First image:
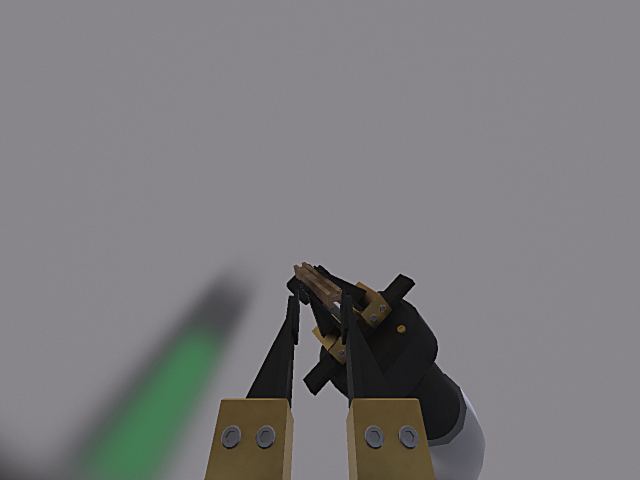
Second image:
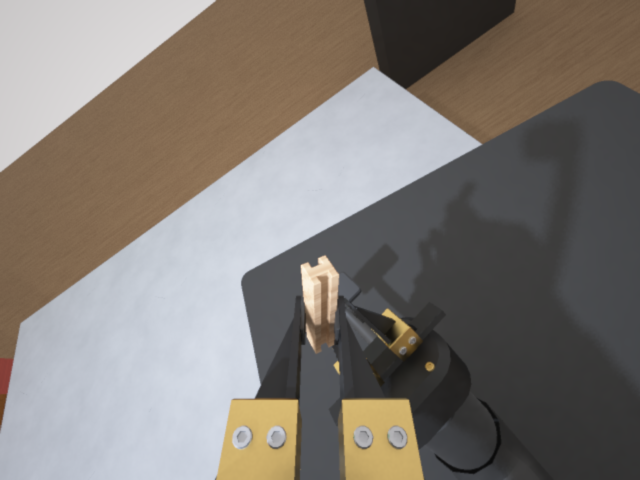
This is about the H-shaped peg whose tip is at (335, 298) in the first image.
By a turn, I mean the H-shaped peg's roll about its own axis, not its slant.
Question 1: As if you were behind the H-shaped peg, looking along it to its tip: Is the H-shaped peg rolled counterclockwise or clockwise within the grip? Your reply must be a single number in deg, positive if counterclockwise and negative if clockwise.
27
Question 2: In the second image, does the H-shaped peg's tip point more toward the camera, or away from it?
away
